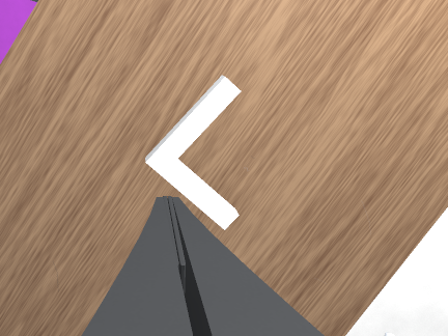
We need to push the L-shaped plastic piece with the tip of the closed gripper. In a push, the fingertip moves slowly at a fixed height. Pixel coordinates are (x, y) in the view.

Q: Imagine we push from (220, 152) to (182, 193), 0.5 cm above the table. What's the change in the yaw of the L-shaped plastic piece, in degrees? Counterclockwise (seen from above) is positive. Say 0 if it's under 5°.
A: -14
